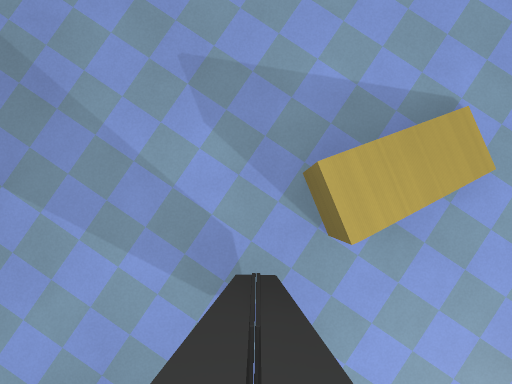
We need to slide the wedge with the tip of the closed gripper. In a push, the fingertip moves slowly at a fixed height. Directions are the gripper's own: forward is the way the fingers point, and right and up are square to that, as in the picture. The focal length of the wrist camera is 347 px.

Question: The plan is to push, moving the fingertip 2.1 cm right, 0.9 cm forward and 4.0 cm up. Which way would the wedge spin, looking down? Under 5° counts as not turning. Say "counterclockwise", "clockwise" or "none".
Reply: clockwise
